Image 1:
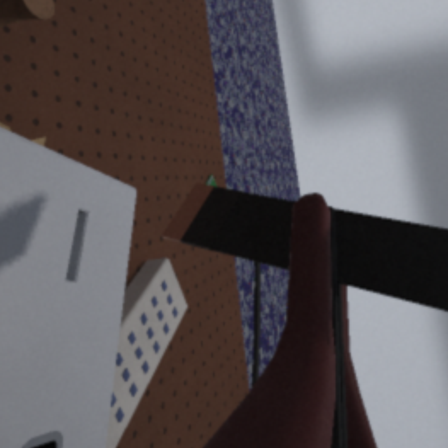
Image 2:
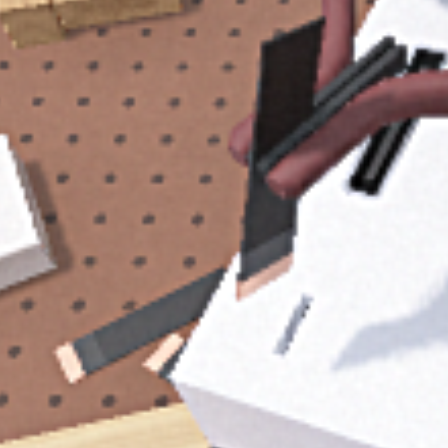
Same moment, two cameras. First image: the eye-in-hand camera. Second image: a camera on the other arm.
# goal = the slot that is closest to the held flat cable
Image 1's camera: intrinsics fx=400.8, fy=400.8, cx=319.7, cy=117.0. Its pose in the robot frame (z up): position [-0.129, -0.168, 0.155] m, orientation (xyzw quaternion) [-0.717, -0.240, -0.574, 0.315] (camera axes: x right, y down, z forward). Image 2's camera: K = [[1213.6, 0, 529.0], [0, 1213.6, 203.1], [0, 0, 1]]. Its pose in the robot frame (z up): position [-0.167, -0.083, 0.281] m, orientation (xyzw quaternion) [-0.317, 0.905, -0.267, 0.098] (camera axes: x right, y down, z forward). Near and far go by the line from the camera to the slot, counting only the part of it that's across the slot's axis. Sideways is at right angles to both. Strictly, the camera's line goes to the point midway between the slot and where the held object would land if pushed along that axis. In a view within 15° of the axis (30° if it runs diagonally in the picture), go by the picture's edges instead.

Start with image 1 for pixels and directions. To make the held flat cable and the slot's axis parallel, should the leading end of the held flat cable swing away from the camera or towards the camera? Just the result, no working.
Towards
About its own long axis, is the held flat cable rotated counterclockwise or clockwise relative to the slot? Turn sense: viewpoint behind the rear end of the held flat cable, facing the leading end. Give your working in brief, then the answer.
Across its leading end, its midline runs from (162, 237) to (197, 184)
Matched to the slot, that would run from (169, 241) to (191, 179)
So it's rolled about 20° clockwise
Final answer: Clockwise
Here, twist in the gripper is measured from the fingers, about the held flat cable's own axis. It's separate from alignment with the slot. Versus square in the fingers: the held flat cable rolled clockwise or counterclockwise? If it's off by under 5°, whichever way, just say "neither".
neither
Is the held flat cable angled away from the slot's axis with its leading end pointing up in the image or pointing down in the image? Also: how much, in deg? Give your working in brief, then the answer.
Leading end at (180, 209)
30 mm back along its center line: (342, 244)
If it were straight, that would be at (350, 183)
The difference has a component of 57.6 px down in the image
At about 6.7 px/mm, that's 57.6 / 6.7 = 8.6 mm
Its rear end leans asin(8.6 / 30) = 17° that way, so its leading end points up in the image
Final answer: 17° up
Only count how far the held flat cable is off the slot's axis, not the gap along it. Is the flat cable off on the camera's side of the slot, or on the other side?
the other side
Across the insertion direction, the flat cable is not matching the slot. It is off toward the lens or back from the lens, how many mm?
Back from the lens, 0.8 mm.
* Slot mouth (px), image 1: (77, 244)
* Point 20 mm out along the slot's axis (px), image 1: (182, 228)
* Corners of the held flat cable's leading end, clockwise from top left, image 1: (196, 182), (198, 185), (163, 238), (161, 235)
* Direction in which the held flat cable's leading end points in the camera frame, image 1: [-0.91, -0.08, 0.40]
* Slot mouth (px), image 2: (294, 324)
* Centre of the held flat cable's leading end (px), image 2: (263, 284)
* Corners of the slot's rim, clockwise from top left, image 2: (303, 293), (314, 296), (284, 356), (273, 353)
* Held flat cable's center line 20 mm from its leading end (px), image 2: (275, 187)
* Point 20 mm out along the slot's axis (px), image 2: (271, 264)
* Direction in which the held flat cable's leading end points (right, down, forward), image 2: [-0.22, 0.74, 0.63]
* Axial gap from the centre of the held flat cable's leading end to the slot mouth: 19.5 mm
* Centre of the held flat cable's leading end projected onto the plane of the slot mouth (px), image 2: (286, 341)
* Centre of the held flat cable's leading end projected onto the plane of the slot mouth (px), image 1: (80, 224)
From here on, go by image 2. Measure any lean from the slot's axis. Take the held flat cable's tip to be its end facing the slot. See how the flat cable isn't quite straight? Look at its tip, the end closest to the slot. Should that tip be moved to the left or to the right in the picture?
Right
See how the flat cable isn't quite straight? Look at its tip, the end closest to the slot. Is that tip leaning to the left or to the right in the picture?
Left
